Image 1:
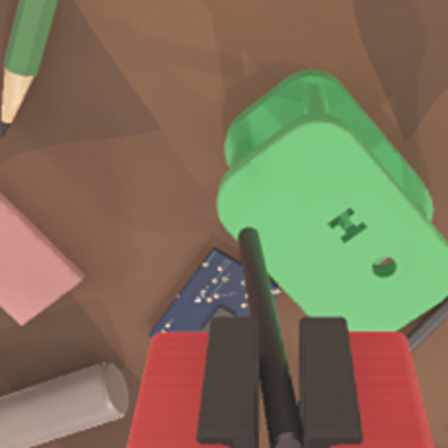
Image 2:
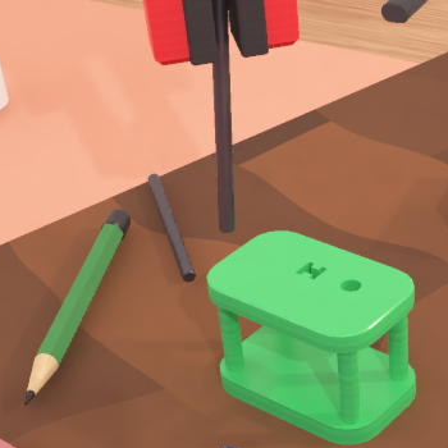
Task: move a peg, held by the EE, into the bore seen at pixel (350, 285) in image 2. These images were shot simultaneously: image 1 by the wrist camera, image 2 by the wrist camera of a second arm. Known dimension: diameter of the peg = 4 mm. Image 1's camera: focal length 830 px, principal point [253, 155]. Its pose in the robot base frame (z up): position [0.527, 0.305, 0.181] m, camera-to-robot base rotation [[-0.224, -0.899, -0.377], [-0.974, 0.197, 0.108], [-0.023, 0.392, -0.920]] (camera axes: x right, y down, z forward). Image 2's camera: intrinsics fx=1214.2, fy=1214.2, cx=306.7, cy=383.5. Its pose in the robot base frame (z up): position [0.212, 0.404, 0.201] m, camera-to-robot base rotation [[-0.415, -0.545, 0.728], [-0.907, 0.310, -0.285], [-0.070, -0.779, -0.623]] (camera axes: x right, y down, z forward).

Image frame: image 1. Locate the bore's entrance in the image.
[384, 267]
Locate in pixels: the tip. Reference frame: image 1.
[248, 236]
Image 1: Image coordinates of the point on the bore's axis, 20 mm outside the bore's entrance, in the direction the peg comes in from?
[397, 324]
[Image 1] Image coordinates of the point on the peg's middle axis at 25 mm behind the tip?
[259, 295]
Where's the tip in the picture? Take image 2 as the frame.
[227, 230]
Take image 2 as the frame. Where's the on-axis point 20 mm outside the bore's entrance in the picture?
[346, 214]
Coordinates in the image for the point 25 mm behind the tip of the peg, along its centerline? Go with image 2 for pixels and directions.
[223, 131]
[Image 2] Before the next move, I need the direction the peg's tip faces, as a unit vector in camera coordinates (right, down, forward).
[0.00, 0.86, 0.50]
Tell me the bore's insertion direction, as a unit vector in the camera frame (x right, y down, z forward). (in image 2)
[0.07, 0.78, 0.62]
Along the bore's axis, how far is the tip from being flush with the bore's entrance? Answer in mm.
13 mm
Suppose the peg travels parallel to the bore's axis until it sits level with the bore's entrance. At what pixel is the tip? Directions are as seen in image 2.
[232, 274]
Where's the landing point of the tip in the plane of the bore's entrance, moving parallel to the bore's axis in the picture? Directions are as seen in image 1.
[250, 205]
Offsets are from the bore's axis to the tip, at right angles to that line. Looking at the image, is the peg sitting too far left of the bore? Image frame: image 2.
Yes
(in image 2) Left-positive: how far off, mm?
29 mm
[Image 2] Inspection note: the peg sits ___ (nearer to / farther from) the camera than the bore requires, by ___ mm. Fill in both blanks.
Farther from, 10 mm
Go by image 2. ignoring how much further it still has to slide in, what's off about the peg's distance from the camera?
it's too far
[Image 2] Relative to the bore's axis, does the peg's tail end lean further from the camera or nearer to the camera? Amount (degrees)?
8° further
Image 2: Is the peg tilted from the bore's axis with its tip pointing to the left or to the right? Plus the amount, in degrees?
4° left
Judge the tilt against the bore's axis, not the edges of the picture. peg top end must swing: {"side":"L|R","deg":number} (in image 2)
{"side":"L","deg":4}
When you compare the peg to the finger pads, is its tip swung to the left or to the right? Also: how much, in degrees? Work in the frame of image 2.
6° left
